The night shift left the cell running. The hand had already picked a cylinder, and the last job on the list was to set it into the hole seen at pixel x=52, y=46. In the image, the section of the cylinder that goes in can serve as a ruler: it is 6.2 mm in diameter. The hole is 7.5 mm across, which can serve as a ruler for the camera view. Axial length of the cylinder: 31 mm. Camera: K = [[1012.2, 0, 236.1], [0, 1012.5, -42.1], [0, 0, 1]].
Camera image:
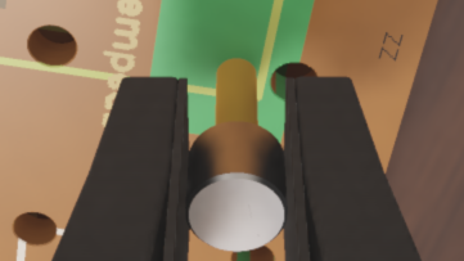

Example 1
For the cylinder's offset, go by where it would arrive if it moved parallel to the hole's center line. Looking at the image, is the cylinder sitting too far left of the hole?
No
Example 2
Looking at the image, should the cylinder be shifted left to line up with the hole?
Yes
